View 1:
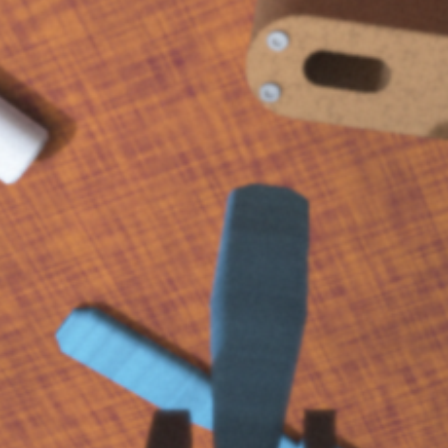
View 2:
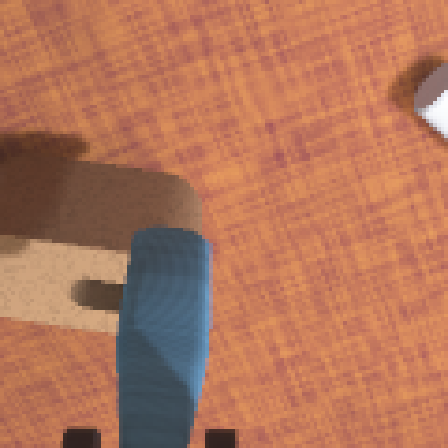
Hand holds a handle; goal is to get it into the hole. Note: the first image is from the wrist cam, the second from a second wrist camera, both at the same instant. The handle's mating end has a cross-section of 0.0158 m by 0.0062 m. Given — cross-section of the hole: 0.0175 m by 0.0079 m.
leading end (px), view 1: [270, 192]
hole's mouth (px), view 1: [346, 72]
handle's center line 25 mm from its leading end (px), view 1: [263, 266]
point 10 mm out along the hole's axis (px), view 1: [348, 93]
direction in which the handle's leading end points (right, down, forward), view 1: [0.00, -0.40, 0.92]
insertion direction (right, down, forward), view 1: [0.00, -0.40, 0.92]
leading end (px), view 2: [172, 235]
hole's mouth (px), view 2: [108, 296]
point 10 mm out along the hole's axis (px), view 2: [104, 323]
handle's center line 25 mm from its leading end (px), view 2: [166, 306]
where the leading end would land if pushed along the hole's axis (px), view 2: [174, 211]
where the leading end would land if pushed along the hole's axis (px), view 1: [272, 169]
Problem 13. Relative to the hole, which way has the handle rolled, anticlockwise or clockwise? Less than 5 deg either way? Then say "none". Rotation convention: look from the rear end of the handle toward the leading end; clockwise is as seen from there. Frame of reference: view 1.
none
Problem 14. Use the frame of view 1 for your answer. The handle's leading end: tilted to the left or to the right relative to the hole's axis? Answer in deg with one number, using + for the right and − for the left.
0
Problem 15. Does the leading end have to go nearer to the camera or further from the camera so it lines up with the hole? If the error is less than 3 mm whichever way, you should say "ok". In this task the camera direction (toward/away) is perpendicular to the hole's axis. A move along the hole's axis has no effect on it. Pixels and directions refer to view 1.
nearer
